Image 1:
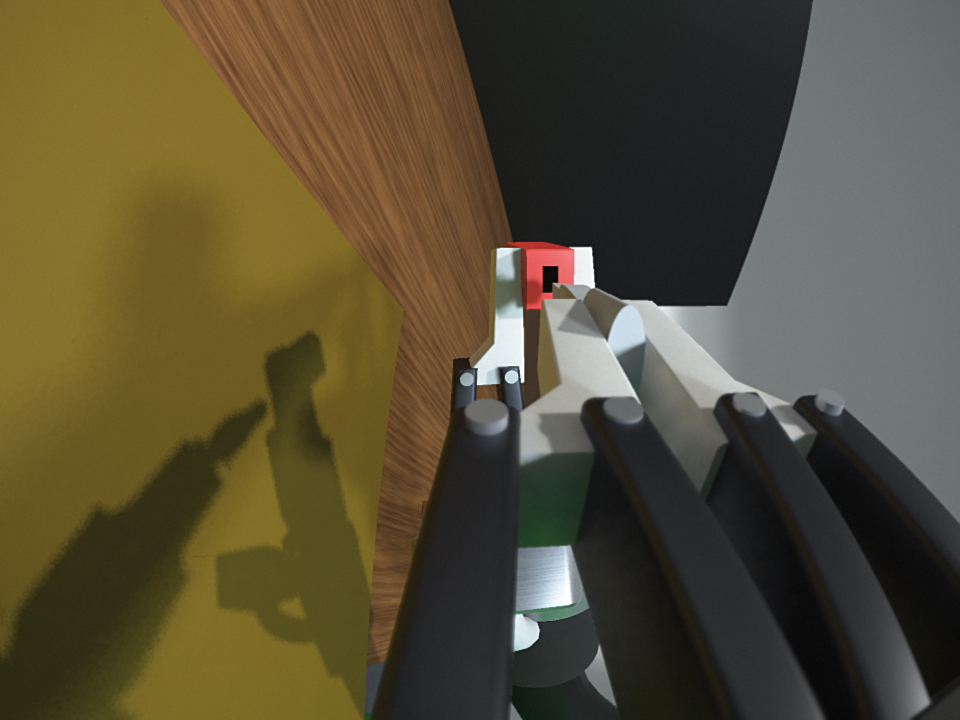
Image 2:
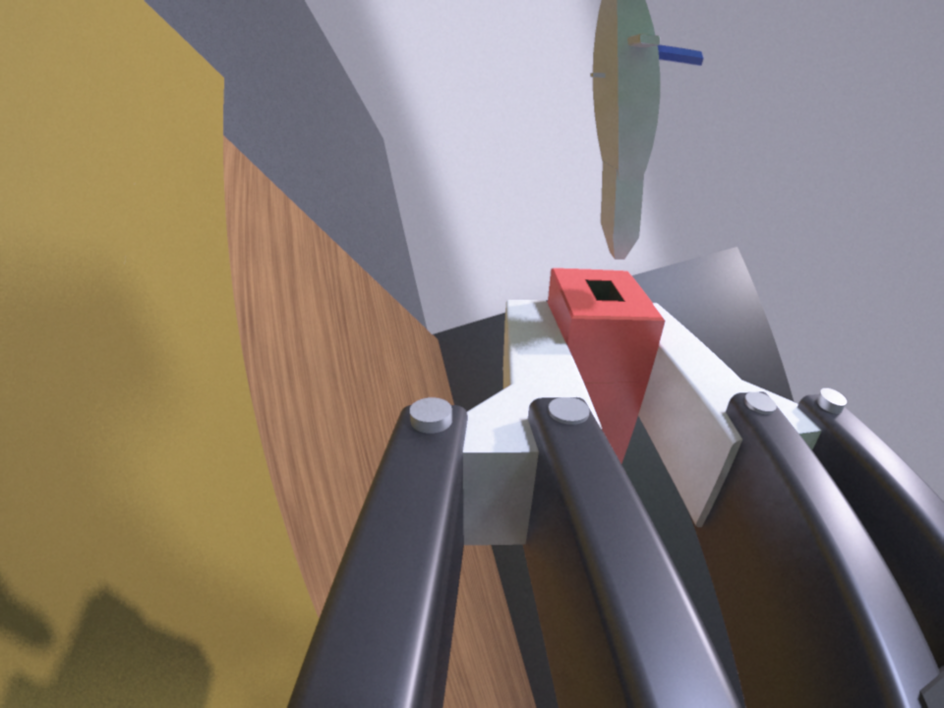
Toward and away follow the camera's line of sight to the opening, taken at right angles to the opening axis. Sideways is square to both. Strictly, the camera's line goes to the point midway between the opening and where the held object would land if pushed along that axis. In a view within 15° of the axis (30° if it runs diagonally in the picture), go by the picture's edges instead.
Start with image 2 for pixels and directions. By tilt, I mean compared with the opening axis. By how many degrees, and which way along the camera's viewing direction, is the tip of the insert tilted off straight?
2° away from the camera
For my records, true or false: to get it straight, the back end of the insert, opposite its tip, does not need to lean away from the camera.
False
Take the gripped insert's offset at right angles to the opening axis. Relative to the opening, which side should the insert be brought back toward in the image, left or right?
Left
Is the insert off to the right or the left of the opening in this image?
The right
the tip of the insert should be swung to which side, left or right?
left
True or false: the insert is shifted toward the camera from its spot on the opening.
True
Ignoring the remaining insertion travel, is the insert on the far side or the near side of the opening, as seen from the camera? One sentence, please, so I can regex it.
It is on the near side.
